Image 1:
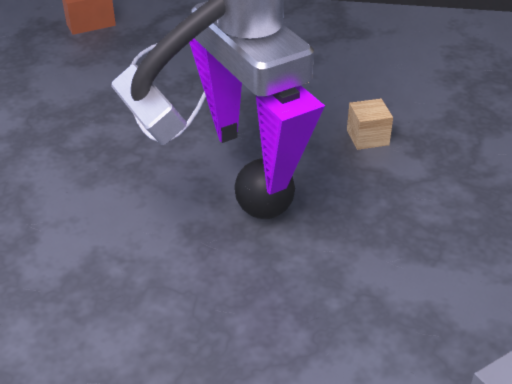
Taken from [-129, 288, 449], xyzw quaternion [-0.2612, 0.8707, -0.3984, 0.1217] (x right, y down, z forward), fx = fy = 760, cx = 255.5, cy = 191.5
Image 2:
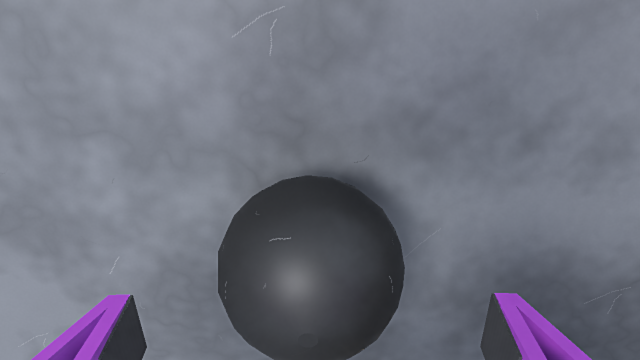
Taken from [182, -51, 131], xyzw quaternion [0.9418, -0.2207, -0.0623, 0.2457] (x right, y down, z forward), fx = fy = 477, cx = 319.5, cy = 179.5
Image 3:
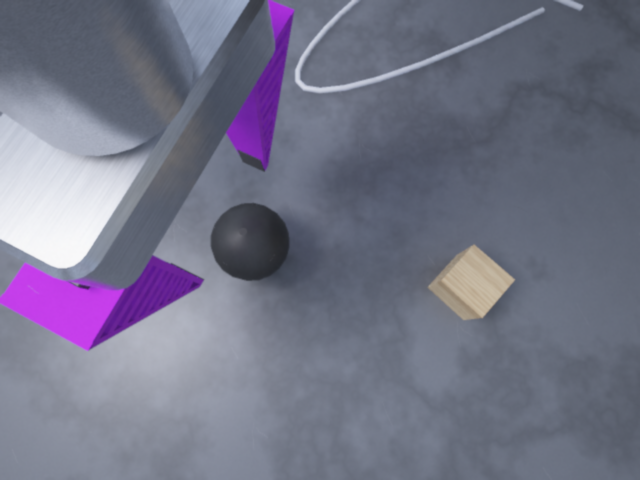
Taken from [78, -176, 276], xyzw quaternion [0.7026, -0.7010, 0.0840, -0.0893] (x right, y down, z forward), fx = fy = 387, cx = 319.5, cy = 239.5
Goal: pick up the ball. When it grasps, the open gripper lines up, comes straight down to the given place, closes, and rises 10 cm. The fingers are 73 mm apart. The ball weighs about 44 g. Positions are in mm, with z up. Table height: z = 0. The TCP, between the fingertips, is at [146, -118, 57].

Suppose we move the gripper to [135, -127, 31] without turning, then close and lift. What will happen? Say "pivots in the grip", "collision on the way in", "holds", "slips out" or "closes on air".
holds

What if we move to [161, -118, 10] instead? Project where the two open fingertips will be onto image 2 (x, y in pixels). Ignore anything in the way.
[237, 182] and [487, 181]

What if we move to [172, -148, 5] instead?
[318, 236] and [546, 235]

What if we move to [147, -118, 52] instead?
[151, 302] and [481, 300]
